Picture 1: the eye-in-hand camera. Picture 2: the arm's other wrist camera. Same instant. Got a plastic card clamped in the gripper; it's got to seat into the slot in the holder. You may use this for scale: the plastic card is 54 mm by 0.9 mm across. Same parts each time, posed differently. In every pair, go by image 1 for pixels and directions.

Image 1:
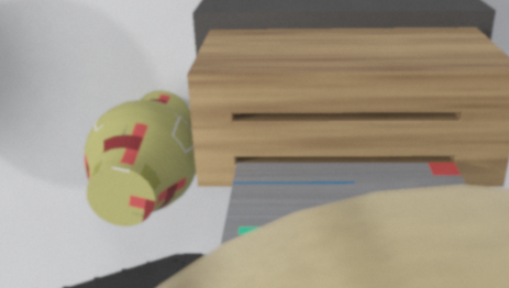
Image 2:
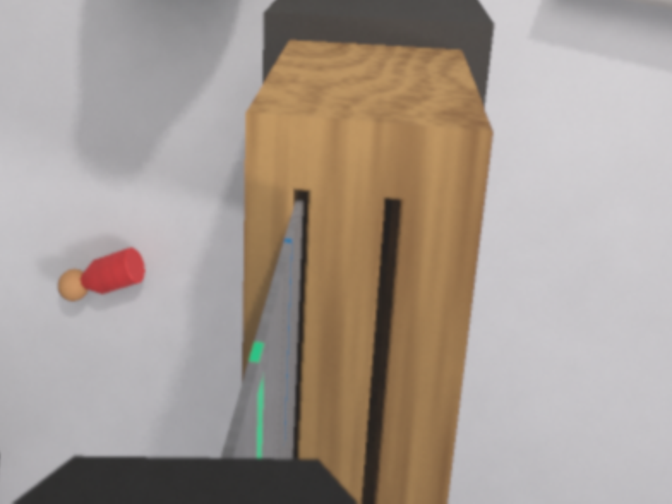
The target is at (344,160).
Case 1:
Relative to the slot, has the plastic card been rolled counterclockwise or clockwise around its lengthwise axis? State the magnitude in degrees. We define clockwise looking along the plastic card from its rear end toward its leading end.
0°

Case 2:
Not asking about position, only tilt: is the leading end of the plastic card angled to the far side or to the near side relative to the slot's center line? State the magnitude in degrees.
0°

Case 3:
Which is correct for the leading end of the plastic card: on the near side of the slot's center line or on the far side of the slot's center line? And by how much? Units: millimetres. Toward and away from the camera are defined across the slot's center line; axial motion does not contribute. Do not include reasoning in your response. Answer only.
0 mm
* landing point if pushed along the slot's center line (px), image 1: (344,160)

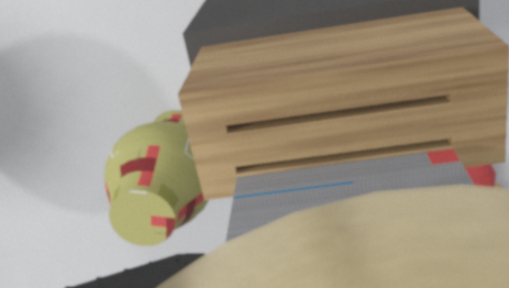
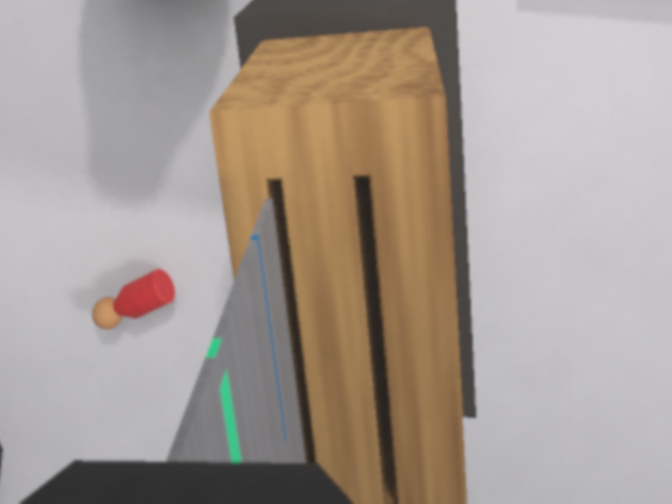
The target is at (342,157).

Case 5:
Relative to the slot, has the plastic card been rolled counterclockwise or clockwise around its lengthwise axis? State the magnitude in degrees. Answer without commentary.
0°

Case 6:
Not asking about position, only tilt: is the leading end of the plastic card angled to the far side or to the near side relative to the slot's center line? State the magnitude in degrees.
0°

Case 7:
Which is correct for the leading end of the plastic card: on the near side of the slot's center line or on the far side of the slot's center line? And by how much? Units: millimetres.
0 mm
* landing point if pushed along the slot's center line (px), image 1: (342,156)

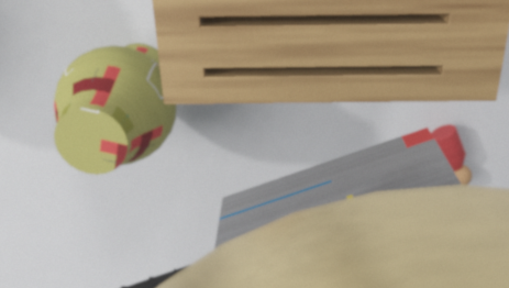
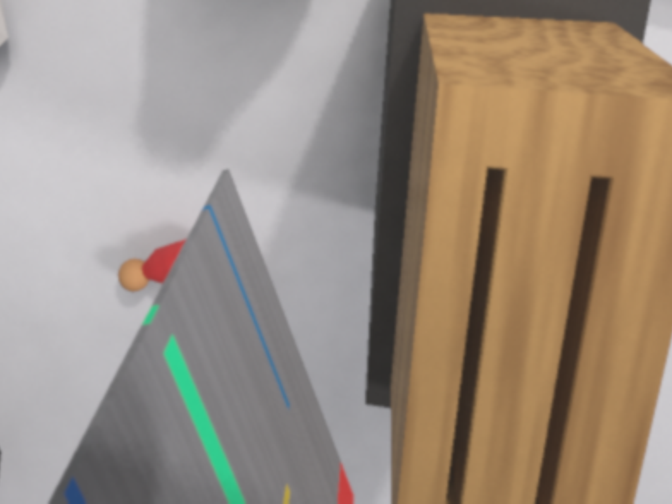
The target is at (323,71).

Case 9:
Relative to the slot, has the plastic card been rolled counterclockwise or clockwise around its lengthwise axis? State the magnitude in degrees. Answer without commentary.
counterclockwise, 20°

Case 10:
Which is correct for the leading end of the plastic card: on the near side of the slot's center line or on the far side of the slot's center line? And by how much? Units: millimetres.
far side, 23 mm
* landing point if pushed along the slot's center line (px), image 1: (322,162)

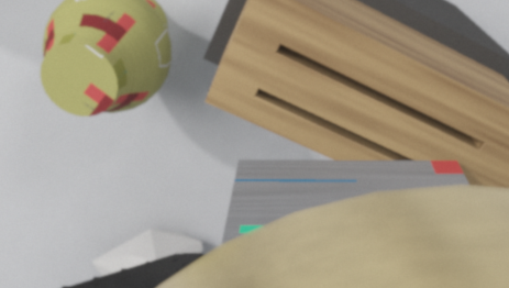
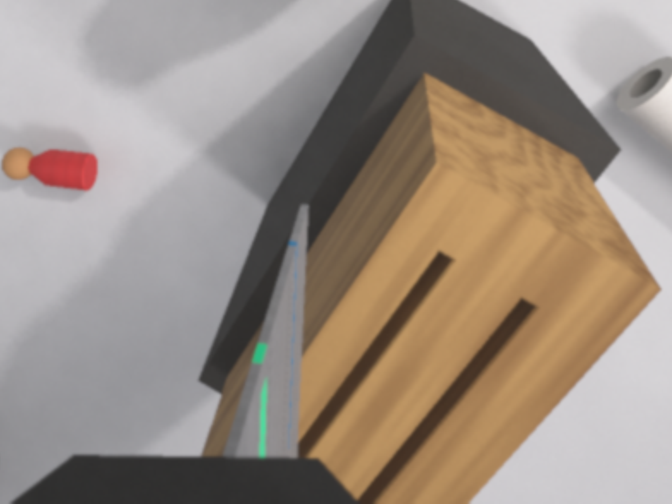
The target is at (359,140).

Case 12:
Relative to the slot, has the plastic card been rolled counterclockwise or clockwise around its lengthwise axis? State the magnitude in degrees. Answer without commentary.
counterclockwise, 27°

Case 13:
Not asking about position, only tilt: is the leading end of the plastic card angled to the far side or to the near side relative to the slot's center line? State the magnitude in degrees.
0°

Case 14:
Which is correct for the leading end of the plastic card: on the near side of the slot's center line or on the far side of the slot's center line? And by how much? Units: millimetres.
far side, 5 mm
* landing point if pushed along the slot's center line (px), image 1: (346,160)

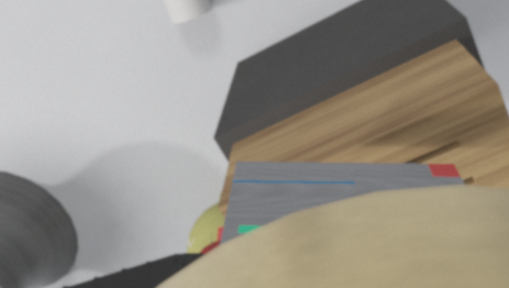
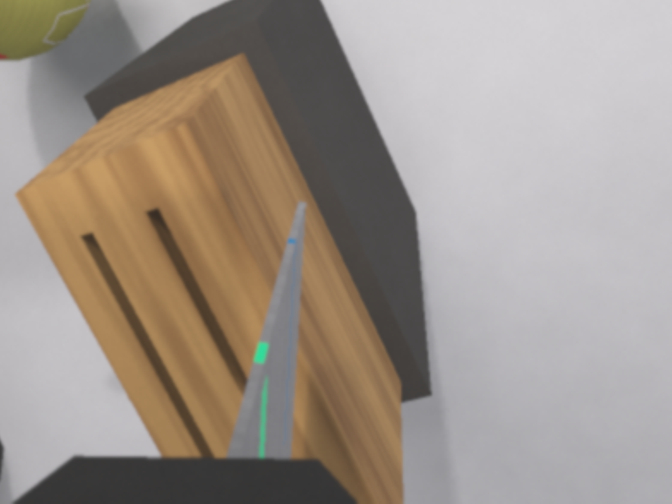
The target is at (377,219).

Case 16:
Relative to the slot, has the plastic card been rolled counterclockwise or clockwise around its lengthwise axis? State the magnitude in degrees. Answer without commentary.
clockwise, 27°

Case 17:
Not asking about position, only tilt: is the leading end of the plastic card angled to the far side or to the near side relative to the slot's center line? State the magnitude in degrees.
0°

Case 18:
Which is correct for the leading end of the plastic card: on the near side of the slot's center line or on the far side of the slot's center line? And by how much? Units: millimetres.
near side, 22 mm
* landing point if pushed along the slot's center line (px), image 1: (342,152)

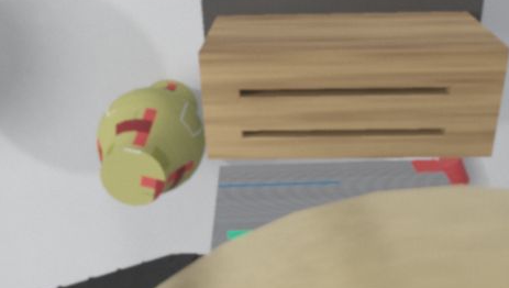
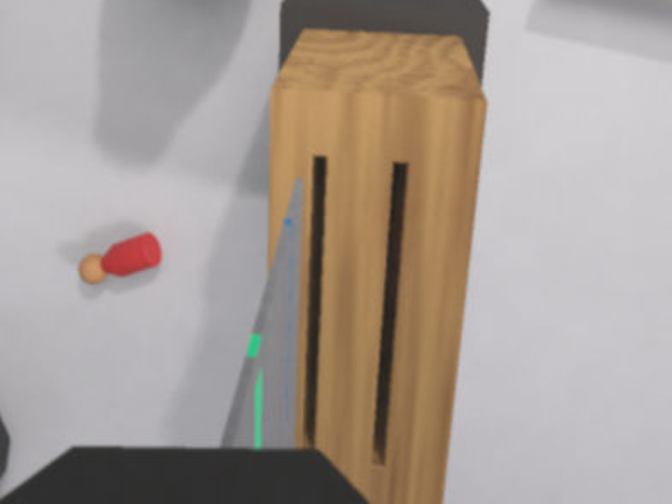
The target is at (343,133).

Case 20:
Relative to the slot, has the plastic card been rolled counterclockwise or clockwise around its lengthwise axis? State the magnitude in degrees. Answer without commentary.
0°

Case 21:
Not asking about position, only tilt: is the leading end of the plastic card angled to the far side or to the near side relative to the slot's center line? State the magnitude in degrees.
near side, 1°

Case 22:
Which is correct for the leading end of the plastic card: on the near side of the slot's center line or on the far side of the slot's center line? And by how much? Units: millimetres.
0 mm
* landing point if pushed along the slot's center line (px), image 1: (325,137)
